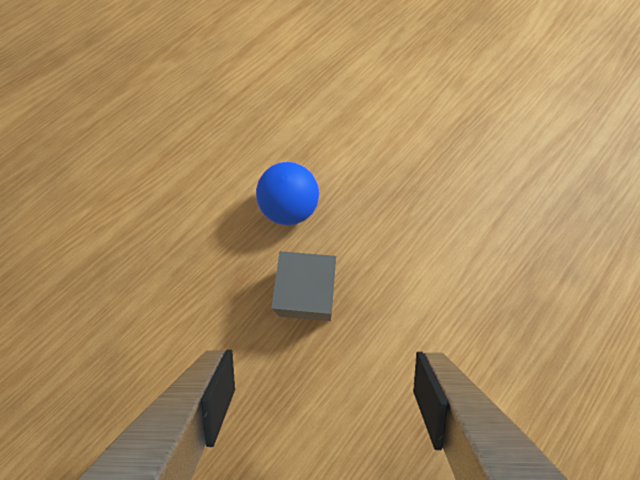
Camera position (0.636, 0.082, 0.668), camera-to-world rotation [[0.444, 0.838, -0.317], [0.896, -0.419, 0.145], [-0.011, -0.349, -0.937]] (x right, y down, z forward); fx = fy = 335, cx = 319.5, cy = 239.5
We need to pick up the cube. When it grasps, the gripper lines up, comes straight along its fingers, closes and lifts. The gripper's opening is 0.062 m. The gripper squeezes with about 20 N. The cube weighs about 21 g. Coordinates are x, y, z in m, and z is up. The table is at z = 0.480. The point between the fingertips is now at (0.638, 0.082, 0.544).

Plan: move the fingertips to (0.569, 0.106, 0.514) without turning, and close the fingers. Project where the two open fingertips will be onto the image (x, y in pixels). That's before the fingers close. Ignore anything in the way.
(246, 215) and (368, 215)

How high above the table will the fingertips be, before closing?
0.034 m

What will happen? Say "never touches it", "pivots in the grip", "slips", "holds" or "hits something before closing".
never touches it

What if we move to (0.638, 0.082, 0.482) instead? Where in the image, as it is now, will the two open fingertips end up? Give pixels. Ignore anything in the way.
(264, 368) and (383, 369)

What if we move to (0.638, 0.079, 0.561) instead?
(213, 373) and (422, 376)
